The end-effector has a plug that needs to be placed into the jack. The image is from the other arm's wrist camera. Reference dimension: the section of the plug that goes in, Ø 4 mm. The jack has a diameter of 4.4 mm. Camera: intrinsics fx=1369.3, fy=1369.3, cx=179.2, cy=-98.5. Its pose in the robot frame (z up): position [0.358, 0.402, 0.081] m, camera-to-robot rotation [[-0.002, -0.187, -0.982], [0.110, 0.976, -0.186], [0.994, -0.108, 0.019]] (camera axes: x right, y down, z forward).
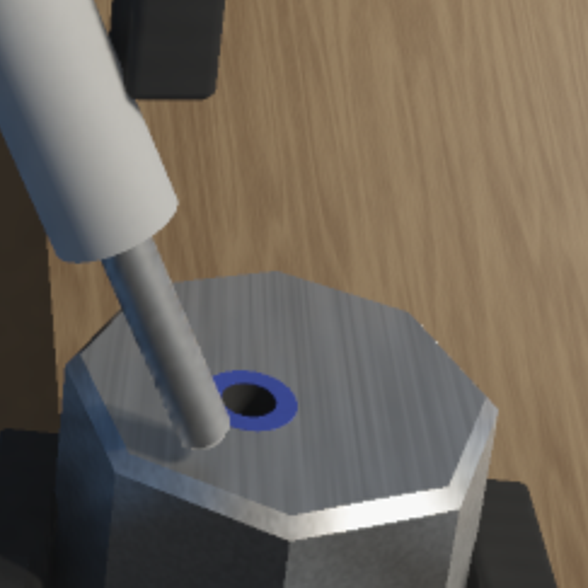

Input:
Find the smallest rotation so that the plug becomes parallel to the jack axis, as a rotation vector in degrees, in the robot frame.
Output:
[-24, -11, 4]
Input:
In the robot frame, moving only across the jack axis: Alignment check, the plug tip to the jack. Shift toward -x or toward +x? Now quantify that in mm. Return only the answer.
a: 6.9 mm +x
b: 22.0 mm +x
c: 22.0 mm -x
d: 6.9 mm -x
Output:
d
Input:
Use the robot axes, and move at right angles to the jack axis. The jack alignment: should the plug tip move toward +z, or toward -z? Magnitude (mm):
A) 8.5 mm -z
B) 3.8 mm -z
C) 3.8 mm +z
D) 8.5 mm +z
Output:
C
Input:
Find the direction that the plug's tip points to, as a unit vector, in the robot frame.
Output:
[-0.37, 0.89, 0.27]
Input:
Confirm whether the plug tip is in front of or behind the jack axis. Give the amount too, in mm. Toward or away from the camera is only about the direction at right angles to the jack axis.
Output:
7.9 mm in front
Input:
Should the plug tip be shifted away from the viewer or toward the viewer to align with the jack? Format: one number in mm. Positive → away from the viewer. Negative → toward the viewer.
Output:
7.9
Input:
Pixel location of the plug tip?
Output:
x=207, y=437
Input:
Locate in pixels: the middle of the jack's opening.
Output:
x=248, y=400
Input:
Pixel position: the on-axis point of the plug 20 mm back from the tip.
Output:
x=105, y=200
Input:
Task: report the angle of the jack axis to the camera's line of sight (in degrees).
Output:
56
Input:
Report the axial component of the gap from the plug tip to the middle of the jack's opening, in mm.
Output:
1.8
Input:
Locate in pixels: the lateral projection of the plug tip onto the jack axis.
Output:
x=251, y=380
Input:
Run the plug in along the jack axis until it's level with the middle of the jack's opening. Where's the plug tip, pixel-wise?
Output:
x=205, y=458
